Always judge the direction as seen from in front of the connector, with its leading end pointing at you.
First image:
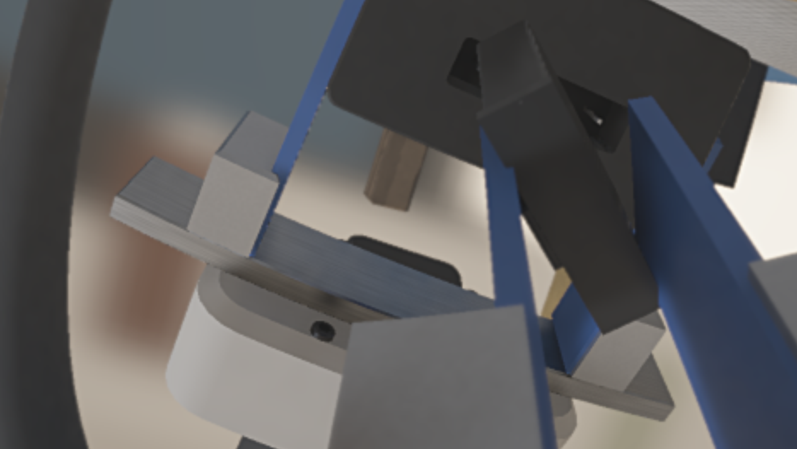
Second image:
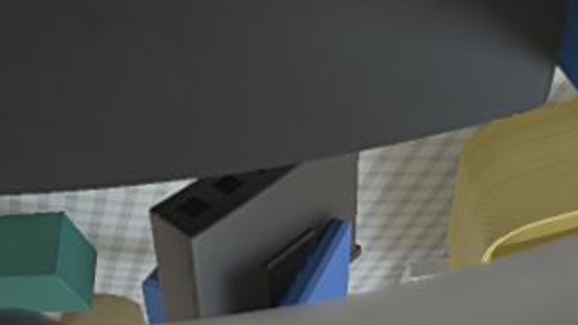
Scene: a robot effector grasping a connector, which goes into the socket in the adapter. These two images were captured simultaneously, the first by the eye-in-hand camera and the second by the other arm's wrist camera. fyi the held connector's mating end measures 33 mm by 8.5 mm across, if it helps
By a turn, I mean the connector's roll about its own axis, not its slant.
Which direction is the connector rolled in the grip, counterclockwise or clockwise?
clockwise
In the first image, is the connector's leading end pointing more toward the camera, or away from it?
away
